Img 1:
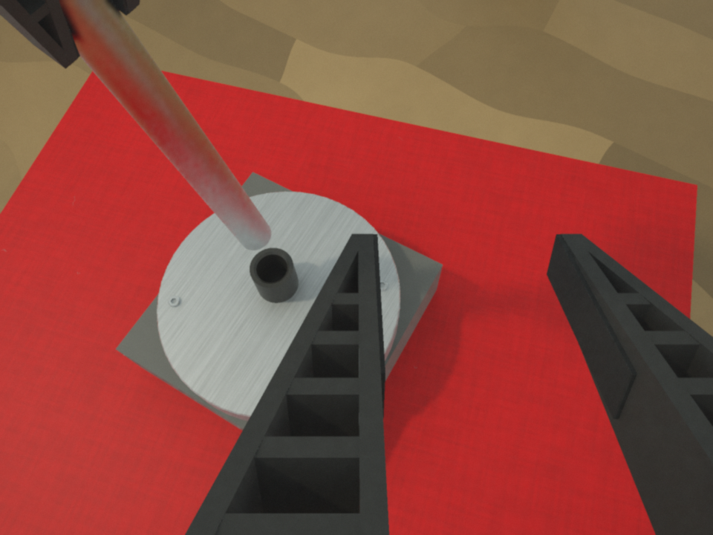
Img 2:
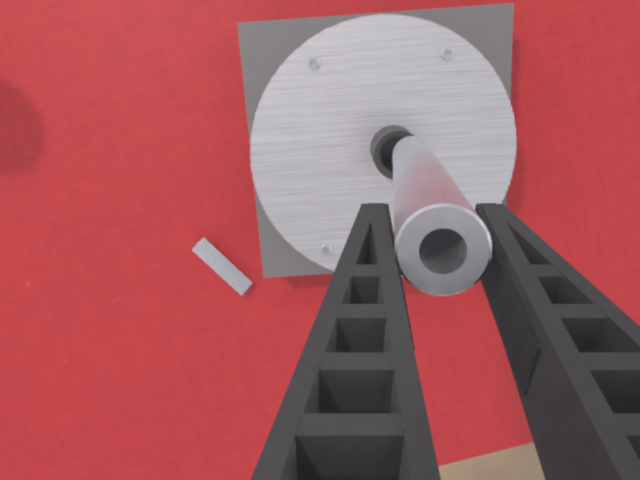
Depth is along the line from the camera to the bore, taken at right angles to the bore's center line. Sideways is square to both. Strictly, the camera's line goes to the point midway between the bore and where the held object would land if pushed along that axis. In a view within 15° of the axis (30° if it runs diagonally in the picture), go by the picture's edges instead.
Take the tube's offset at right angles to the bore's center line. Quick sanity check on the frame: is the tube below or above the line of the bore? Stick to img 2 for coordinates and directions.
Above
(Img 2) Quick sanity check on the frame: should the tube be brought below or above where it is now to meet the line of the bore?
Below
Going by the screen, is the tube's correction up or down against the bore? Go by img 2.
The correction is down on the screen.
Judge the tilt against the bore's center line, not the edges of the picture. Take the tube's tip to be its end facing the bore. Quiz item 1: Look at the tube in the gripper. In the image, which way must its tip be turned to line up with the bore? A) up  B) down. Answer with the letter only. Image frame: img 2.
A
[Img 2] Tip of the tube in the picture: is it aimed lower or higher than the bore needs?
lower
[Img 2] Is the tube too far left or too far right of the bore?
right
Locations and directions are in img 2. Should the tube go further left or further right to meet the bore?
left
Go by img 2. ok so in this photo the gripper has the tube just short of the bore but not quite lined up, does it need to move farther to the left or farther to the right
farther to the left
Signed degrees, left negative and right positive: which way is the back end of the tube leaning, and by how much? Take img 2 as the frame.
-7°
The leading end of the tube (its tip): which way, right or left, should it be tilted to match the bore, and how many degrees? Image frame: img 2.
Left, 7°
